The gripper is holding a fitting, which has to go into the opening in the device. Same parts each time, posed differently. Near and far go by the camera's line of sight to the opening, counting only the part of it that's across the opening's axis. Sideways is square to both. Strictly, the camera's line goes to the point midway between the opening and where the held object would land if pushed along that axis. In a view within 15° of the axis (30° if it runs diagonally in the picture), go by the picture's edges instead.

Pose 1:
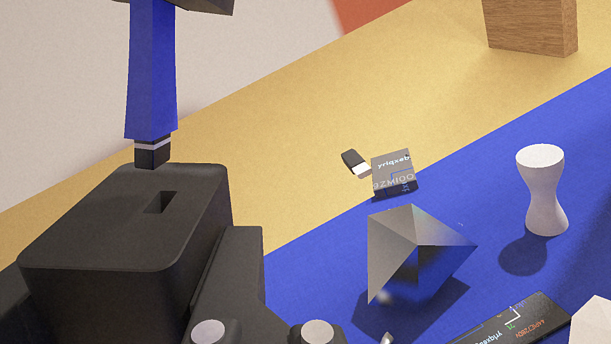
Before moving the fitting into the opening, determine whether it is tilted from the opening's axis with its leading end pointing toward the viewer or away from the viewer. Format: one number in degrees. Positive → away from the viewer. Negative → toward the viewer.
-7
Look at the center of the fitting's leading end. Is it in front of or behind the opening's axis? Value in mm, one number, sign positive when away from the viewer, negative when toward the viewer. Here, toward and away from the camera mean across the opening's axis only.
0.0
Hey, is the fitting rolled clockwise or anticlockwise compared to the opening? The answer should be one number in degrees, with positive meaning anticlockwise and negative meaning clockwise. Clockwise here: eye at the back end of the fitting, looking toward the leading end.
2
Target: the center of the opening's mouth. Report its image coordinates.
(160, 201)

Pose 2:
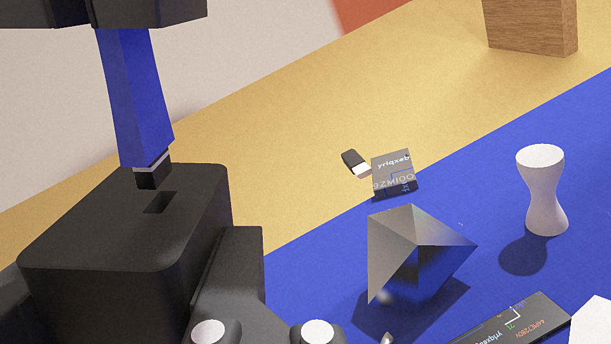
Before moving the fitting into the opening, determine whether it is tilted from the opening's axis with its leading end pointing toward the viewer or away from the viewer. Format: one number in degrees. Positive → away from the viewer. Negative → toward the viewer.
0
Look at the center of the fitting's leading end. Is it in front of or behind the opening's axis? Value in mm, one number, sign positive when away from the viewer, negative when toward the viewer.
0.0
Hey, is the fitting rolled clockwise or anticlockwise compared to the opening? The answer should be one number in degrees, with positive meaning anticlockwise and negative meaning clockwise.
0
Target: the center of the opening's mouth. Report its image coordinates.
(160, 201)

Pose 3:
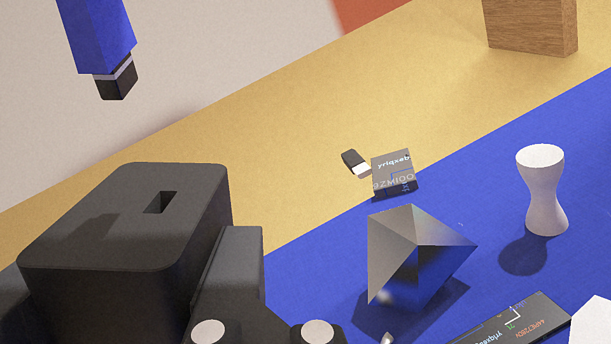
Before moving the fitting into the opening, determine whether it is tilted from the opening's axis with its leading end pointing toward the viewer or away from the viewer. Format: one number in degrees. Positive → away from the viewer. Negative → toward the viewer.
12
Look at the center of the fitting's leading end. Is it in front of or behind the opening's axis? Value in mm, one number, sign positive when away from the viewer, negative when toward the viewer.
2.7
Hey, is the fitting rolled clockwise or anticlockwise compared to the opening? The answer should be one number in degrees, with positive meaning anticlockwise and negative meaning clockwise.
4
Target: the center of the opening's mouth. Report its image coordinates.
(160, 201)

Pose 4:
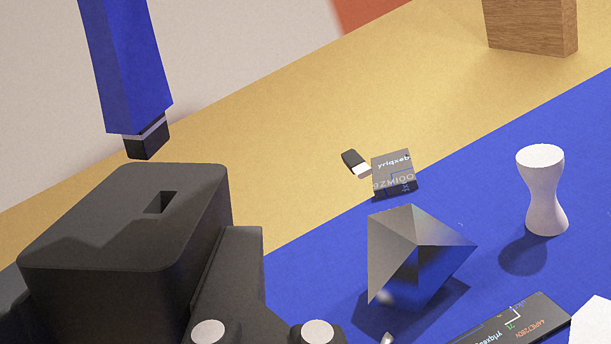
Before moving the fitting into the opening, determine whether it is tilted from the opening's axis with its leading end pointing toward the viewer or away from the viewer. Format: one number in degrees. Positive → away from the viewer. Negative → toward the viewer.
5
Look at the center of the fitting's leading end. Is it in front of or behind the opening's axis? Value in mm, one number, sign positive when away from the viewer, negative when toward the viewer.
-4.9
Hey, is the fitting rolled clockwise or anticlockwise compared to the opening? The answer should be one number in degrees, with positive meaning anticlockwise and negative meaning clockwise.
-5
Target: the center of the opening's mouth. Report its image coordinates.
(160, 201)

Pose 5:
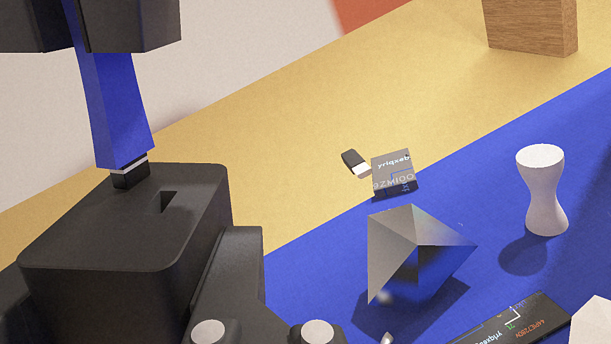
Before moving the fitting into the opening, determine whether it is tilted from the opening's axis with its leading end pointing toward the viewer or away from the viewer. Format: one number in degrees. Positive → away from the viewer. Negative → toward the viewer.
-1
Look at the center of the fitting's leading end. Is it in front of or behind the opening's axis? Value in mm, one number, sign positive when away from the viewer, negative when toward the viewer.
11.5
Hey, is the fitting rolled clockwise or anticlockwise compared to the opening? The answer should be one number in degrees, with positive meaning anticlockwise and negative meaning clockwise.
-10
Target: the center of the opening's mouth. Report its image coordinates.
(160, 201)

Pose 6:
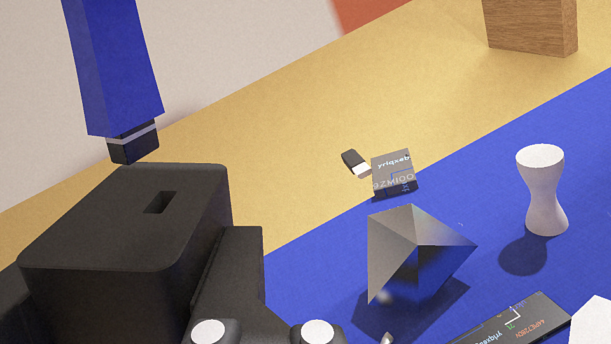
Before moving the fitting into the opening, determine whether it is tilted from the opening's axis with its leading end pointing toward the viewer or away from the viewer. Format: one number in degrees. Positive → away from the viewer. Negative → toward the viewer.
0
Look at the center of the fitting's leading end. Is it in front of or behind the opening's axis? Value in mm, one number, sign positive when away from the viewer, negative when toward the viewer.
-3.8
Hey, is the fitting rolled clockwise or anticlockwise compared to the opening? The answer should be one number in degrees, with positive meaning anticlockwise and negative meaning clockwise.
-14
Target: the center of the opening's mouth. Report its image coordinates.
(160, 201)
